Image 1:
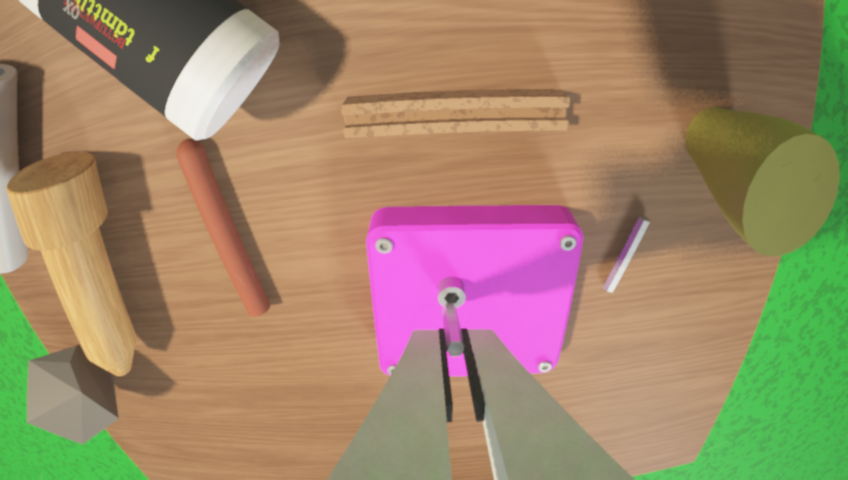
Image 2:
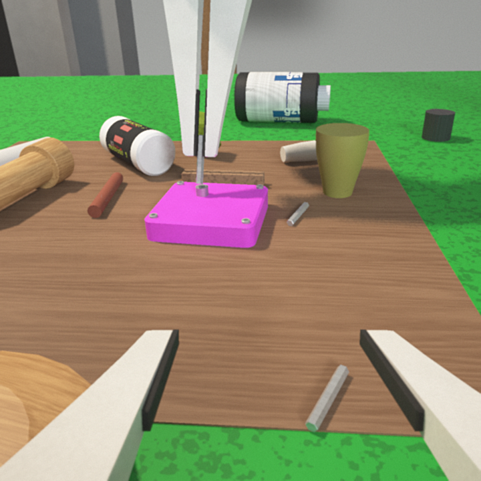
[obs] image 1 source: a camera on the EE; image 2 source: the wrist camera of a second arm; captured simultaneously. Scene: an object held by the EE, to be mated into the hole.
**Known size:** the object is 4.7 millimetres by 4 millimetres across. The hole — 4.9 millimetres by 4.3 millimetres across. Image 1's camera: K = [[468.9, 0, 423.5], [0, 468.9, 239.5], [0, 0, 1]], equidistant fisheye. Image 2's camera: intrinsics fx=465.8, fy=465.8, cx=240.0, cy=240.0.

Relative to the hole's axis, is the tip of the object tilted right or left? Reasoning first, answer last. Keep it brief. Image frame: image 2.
Tip at x=199, y=184
30 mm back along its center line: x=201, y=136
If it were straight, that would be at x=196, y=137
The difference has a component of 5.6 px right
At about 1.61 px/mm, that's 5.6 / 1.61 = 3.5 mm
Its back end leans asin(3.5 / 30) = 7° that way, so its tip points left
Answer: Left
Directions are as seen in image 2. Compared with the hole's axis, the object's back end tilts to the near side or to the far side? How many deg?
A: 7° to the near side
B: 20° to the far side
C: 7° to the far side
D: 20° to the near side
B
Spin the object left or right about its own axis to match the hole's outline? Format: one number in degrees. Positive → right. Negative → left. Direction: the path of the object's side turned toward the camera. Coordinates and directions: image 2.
+1
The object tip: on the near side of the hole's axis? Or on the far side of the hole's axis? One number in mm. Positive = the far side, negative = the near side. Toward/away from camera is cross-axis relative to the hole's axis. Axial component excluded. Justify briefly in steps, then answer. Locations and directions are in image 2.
Image 2: tip at x=199, y=184, hole at x=201, y=186
Image 1: tip at x=449, y=309, hole at x=451, y=298
Let g be the gap along the axis, d the offset away from image 2's camera, and s the offset to the right in image 2
s ≈ -1.5 mm
In image 2 it looks 1.6 mm out along the axis: 0.93 g + 0.36 d = 1.6
In image 1 it looks 3.5 mm out along the axis: 0.62 g - 0.76 d - 0.17 s = 3.5
Solving: g = 2.6 mm, d = -2.2 mm
Answer: -2.2
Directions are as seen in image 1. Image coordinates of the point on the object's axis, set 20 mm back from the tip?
x=453, y=333
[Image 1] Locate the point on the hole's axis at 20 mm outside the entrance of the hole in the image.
x=454, y=343
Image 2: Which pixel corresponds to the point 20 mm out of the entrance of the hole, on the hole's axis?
x=199, y=156
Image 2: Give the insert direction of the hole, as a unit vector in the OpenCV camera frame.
[0.03, 0.88, 0.47]
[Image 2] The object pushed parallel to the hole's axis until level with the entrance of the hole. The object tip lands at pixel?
x=199, y=187
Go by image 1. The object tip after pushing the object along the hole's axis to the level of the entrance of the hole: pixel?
x=449, y=304
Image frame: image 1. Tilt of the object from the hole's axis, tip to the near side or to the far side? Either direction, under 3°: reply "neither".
Far side
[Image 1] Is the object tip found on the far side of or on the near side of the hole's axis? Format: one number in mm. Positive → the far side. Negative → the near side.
+2.4
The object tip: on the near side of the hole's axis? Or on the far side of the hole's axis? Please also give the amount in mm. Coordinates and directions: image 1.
Far side, 2.4 mm
